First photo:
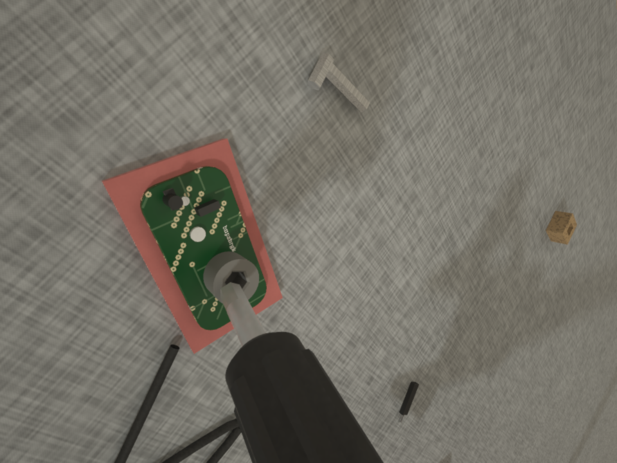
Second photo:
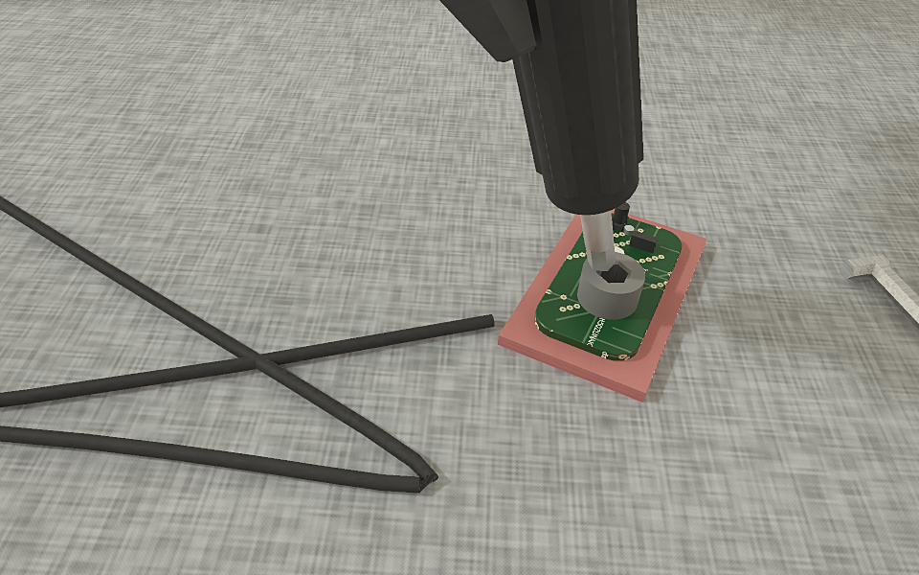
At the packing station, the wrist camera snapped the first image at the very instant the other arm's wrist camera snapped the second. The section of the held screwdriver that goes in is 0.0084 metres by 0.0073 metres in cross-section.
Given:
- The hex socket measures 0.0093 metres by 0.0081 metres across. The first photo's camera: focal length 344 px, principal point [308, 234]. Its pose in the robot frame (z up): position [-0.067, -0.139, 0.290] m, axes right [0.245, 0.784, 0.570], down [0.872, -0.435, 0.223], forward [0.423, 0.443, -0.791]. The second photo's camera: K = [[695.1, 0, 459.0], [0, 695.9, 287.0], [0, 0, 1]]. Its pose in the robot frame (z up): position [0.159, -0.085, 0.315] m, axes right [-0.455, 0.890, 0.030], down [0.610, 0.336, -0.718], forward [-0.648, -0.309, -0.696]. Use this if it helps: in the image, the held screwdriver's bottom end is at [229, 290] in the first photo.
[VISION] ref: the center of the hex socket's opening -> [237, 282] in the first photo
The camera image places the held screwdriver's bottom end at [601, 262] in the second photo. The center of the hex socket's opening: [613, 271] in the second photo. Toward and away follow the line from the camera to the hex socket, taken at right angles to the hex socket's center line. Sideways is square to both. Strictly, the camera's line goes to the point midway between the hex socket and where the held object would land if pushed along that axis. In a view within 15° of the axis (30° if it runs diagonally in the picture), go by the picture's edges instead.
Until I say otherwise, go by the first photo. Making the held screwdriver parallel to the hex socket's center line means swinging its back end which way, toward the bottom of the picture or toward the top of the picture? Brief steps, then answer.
Leading end at [229, 290]
50 mm back along its center line: [286, 405]
If it were straight, that would be at [304, 357]
The difference has a component of 50.6 px toward the bottom of the picture
At about 4.0 px/mm, that's 50.6 / 4.0 = 12.6 mm
Its back end leans asin(12.6 / 50) = 15° that way, so its leading end points toward the top of the picture
So: up
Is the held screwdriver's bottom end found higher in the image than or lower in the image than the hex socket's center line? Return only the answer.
lower
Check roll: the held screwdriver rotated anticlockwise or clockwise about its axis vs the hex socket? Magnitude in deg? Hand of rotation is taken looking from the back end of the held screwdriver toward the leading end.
clockwise, 16°
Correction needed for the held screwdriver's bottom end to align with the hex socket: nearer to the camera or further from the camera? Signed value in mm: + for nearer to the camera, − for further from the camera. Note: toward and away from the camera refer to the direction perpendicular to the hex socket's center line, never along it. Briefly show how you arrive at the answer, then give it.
The first photo: leading end at [229, 290], hex socket at [237, 282]
The second photo: leading end at [601, 262], hex socket at [613, 271]
Let g be the gap along the axis, d the offset away from the first photo's camera, and s the offset downward in the first photo
s ≈ 3.9 mm
In the first photo it looks -0.3 mm out along the axis: 0.52 g + 0.85 d - 0.02 s = -0.3
In the second photo it looks 1.9 mm out along the axis: 0.75 g - 0.64 d - 0.16 s = 1.9
Solving: g = 2.1 mm, d = -1.5 mm
So: -1.5
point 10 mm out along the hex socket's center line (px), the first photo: [248, 291]
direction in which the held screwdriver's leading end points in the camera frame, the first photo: [-0.47, -0.50, 0.72]
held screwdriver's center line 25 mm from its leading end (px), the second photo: [594, 206]
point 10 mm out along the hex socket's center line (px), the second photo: [620, 246]
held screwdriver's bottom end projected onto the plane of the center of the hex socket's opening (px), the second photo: [600, 267]
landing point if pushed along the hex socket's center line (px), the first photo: [227, 288]
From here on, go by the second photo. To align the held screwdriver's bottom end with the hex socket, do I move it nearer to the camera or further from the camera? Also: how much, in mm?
nearer, 0.6 mm
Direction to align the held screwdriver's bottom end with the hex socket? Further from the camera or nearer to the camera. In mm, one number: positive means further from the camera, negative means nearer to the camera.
-0.6
